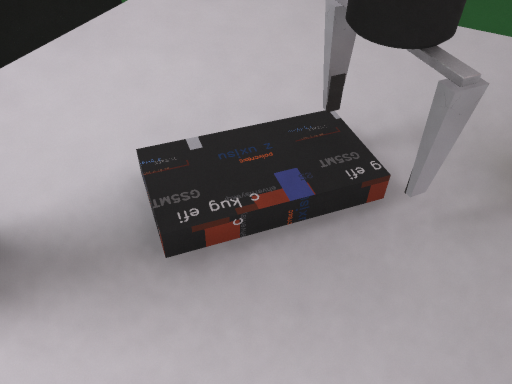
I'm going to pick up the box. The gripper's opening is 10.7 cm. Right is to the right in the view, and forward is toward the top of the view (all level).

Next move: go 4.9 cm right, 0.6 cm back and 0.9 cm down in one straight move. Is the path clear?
Yes.
